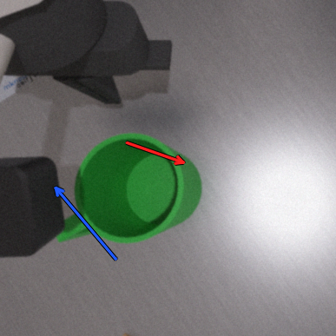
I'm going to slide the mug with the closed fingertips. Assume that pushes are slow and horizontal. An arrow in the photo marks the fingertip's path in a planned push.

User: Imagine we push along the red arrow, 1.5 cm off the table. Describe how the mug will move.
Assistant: It slides, and turns clockwise by about 35° (seen from above).
